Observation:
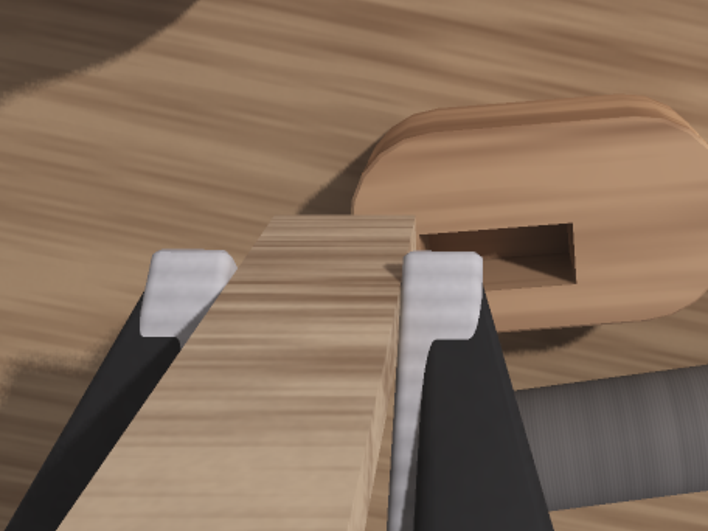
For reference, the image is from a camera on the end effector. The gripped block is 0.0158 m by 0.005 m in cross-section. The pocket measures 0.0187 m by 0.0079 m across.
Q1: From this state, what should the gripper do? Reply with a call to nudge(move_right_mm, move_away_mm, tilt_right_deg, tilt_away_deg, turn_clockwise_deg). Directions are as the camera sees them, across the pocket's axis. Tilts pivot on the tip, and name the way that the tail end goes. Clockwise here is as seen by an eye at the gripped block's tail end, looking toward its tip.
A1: nudge(18.1, 2.4, 0, 1, -5)

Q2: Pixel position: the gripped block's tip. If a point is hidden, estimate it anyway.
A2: (345, 236)

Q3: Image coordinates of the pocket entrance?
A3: (498, 259)

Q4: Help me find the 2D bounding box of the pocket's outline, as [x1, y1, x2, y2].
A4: [419, 222, 576, 295]

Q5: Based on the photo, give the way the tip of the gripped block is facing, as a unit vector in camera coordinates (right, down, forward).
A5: [-0.01, -0.22, 0.98]

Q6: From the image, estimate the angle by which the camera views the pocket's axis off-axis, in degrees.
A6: 20.4 degrees

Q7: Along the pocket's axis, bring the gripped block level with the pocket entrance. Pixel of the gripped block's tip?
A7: (355, 214)

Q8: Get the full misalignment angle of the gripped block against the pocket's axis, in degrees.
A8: 0.8 degrees
